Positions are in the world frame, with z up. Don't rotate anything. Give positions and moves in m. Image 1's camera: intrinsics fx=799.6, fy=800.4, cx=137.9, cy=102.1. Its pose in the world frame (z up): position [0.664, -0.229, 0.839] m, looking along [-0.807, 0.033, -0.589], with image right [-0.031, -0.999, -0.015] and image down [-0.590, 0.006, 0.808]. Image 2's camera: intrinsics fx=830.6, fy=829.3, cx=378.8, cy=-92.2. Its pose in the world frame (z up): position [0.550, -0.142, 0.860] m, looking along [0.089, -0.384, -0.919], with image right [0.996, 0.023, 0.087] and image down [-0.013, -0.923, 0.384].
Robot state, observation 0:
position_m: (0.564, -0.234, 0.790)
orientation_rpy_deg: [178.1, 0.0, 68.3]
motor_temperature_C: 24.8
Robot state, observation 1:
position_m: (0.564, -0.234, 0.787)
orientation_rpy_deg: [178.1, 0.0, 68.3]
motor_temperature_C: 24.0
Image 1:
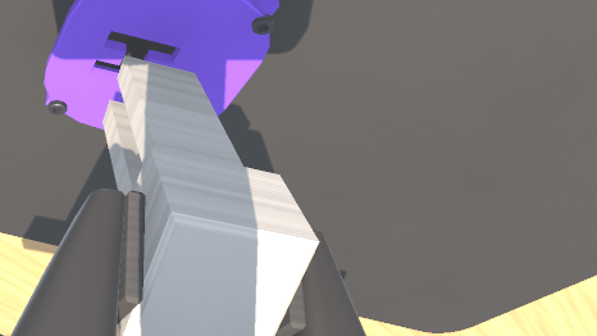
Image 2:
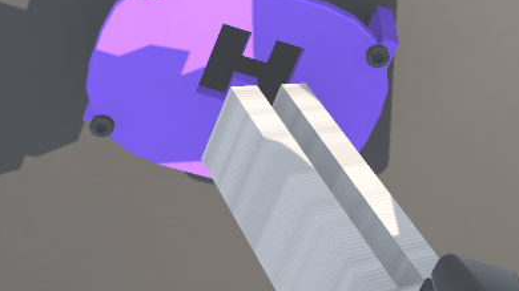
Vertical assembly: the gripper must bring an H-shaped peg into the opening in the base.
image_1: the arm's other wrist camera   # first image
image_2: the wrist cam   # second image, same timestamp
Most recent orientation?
[178.1, 0.0, 68.3]
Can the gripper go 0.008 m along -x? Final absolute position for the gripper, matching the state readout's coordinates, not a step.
(0.556, -0.234, 0.787)
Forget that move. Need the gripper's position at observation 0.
(0.564, -0.234, 0.790)
